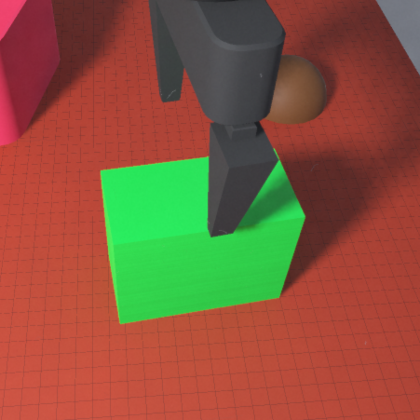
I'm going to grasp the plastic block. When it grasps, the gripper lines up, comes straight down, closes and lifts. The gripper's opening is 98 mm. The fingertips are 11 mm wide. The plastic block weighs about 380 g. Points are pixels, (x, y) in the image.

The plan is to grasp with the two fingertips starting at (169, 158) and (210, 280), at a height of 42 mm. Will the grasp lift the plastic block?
Yes.
